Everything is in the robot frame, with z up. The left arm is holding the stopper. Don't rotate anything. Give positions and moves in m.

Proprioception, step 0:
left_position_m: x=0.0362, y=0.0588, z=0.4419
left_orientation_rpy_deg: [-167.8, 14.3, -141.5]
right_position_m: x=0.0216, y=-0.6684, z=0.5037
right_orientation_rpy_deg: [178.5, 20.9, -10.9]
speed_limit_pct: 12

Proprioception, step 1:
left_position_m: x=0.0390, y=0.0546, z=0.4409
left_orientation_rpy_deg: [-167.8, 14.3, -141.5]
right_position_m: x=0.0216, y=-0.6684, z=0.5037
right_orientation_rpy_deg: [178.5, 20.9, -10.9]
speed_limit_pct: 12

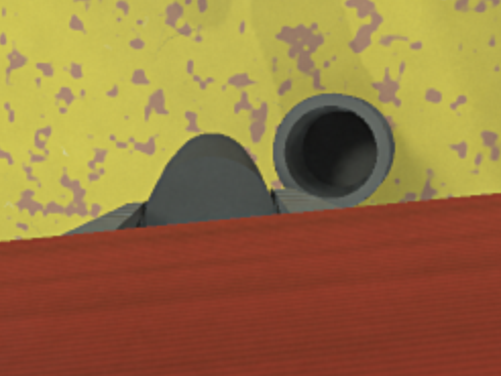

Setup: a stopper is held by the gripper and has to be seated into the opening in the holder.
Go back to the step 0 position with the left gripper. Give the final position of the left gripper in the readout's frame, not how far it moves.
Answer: x=0.0362, y=0.0588, z=0.4419
